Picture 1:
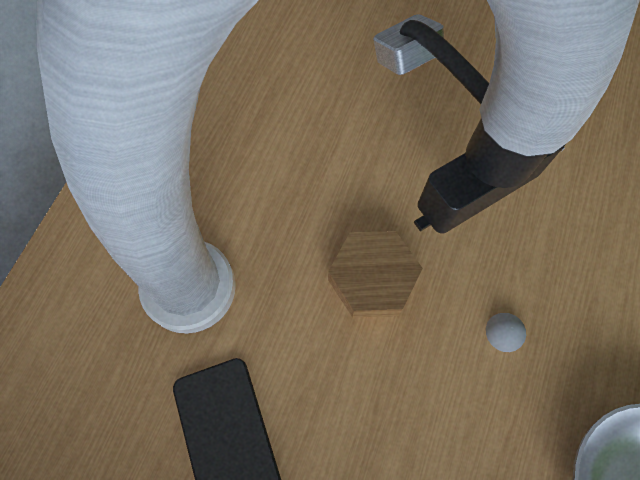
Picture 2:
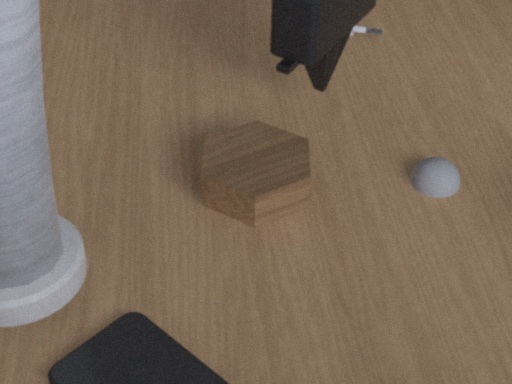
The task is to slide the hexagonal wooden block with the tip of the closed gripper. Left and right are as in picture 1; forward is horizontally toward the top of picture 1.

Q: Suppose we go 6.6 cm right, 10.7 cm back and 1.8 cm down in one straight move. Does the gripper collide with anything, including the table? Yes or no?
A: No
